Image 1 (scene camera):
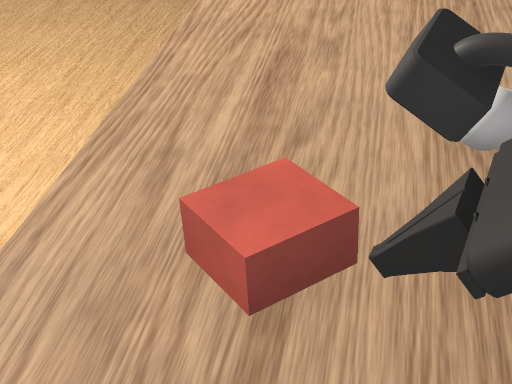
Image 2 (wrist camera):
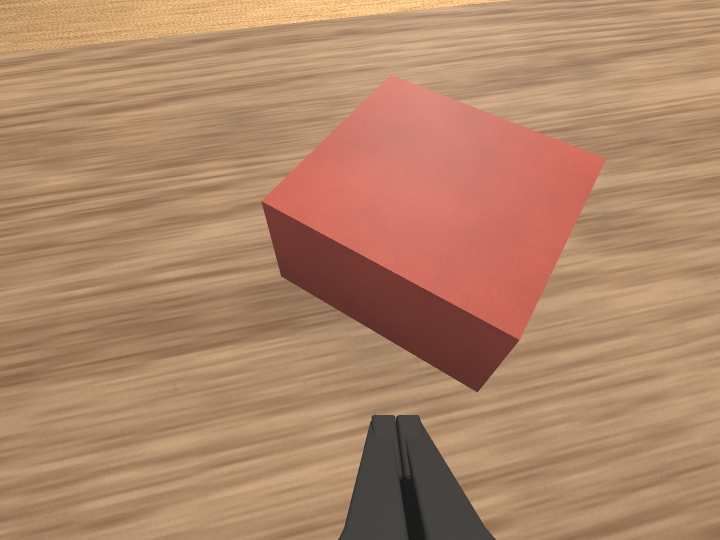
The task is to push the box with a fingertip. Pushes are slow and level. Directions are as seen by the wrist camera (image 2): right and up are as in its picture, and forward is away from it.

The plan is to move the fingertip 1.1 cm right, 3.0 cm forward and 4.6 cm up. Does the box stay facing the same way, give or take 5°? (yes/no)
yes

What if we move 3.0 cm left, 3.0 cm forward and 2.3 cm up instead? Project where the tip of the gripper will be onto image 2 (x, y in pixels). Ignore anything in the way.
[292, 330]

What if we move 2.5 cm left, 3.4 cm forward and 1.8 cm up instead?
[310, 344]

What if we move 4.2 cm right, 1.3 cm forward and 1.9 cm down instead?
[540, 490]

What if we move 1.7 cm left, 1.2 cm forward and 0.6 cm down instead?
[330, 447]

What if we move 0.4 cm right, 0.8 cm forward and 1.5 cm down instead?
[408, 485]
